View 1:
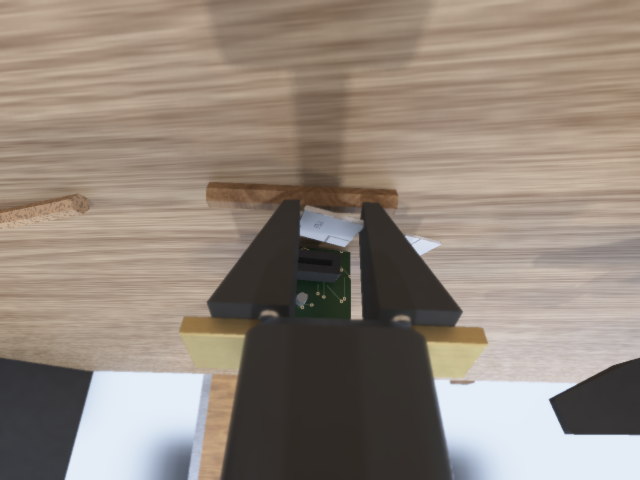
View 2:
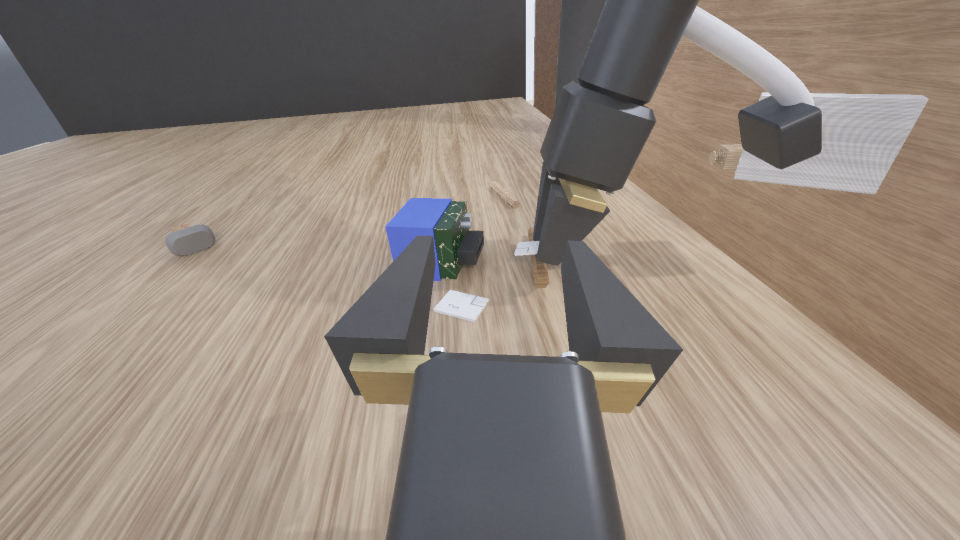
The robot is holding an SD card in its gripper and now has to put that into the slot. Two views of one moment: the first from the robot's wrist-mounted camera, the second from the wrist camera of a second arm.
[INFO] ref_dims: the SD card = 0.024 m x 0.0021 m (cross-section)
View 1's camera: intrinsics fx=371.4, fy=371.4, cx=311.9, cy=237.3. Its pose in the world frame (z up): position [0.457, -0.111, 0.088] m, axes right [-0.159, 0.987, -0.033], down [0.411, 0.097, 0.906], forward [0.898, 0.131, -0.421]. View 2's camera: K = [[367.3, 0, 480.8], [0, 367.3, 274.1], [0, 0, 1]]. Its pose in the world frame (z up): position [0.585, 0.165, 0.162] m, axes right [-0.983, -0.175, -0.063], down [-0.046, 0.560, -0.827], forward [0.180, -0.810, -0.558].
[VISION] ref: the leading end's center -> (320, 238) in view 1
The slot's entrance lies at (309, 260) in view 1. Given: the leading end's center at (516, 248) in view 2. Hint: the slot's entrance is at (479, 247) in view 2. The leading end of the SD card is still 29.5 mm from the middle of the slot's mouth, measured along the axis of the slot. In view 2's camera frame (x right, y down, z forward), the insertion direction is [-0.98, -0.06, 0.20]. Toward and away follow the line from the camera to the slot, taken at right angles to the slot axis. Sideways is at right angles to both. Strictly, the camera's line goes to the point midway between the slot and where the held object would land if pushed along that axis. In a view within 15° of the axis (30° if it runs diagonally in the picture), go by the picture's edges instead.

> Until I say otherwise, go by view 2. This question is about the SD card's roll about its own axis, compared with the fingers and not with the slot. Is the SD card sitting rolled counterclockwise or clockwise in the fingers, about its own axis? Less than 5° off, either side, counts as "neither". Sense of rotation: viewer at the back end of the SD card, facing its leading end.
Clockwise
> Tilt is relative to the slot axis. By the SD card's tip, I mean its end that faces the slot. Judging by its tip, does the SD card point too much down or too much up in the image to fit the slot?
down
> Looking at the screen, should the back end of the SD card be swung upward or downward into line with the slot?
downward
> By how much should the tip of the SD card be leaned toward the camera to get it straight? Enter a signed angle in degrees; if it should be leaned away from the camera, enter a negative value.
4°
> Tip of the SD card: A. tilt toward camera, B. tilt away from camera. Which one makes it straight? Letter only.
A
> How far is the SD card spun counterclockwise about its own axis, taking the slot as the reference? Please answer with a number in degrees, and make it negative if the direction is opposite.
-9
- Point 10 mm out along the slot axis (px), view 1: (312, 254)
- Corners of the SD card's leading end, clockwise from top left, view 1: (295, 229), (345, 242), (344, 247), (294, 234)
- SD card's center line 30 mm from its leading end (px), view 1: (334, 217)
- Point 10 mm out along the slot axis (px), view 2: (492, 247)
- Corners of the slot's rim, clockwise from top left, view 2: (482, 237), (482, 241), (476, 257), (476, 253)
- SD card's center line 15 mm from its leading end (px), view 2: (535, 247)
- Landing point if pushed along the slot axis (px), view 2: (479, 247)
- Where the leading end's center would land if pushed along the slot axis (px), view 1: (309, 261)
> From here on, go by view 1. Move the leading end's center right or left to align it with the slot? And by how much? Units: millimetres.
0.0 mm
